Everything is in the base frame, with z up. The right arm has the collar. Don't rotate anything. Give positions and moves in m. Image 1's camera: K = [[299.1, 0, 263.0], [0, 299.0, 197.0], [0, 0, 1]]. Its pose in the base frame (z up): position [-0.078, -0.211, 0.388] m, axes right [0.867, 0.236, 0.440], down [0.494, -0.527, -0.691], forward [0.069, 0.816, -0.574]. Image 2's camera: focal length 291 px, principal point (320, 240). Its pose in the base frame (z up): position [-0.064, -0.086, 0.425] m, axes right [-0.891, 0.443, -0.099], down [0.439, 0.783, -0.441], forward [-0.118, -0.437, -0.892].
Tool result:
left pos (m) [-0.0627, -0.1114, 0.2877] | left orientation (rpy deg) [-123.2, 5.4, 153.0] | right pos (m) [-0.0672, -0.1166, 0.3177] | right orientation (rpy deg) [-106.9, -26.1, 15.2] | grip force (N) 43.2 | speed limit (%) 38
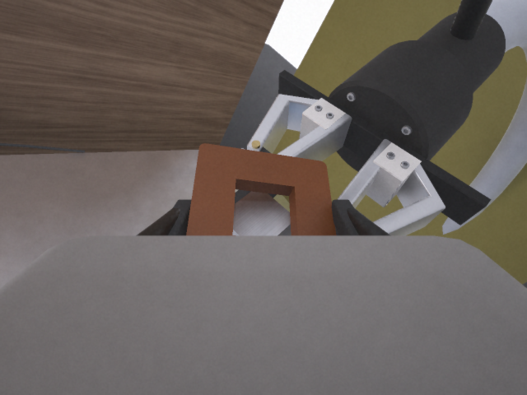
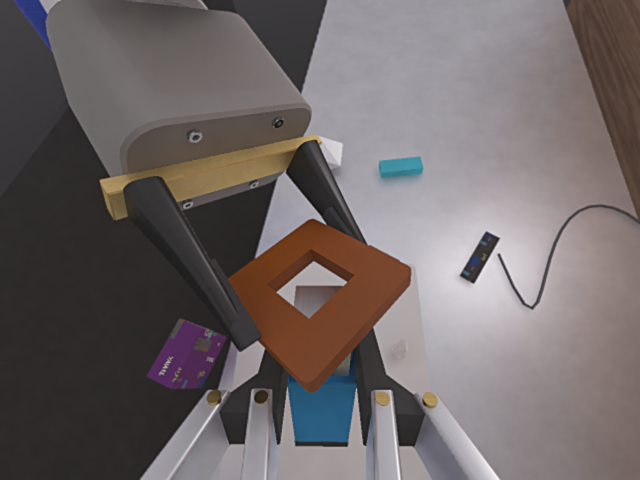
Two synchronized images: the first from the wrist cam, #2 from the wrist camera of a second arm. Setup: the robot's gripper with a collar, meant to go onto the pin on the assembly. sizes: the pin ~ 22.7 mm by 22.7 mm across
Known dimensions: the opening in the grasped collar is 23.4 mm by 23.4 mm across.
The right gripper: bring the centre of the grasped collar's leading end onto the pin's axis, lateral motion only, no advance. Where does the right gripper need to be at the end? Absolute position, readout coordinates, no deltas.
[-0.0696, -0.1134, 0.3183]
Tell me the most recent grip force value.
43.2 N
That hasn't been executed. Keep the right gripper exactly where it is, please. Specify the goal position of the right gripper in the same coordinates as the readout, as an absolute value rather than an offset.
[-0.0672, -0.1166, 0.3177]
